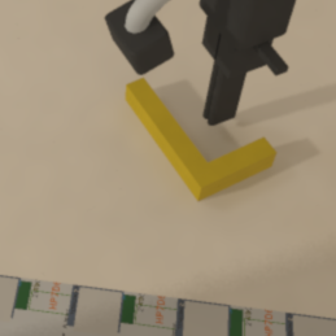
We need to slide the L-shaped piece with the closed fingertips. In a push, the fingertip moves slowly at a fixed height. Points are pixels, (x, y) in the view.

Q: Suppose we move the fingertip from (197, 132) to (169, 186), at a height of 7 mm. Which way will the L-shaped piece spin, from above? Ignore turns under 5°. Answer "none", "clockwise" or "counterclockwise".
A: counterclockwise
